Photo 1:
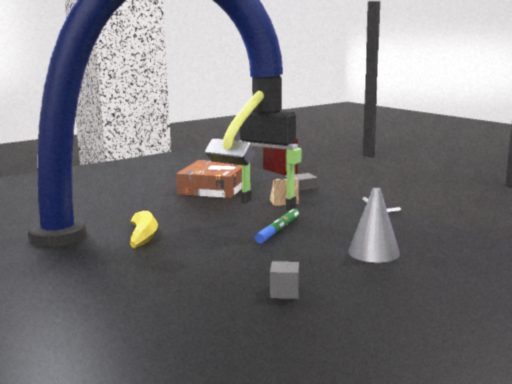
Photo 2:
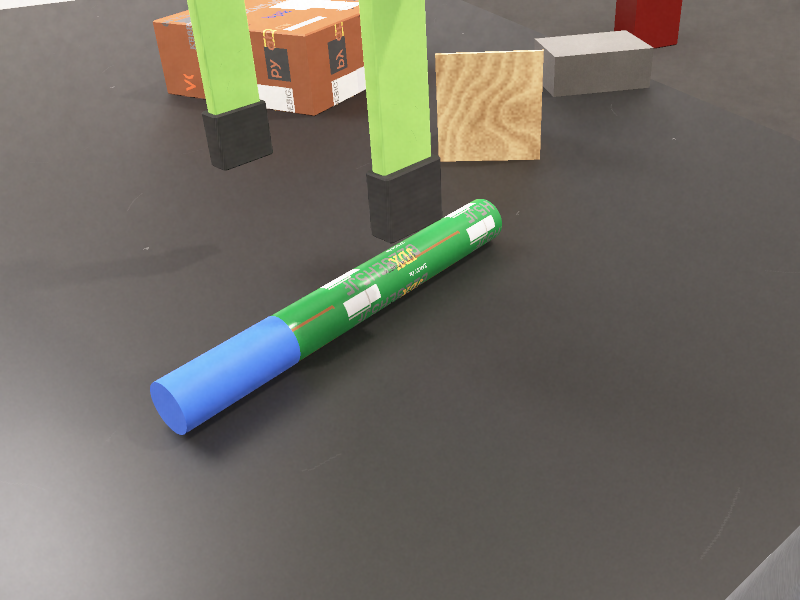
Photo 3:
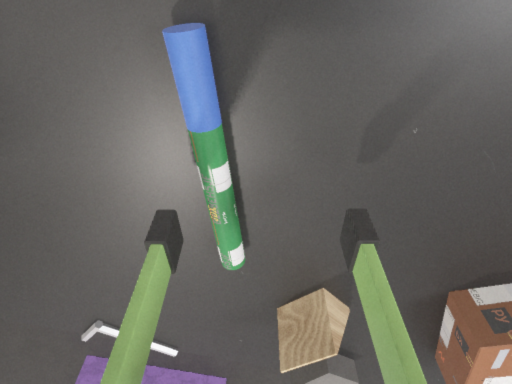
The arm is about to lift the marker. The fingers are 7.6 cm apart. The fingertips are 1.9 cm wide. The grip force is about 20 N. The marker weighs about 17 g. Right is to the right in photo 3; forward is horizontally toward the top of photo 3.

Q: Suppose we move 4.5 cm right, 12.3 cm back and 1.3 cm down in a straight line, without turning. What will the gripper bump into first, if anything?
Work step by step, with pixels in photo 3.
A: Path of the gripper's tip: (261, 225) to (318, 327)
Height above the table: 3.6 cm to 2.3 cm
Nothing is in the way.
Answer: Nothing
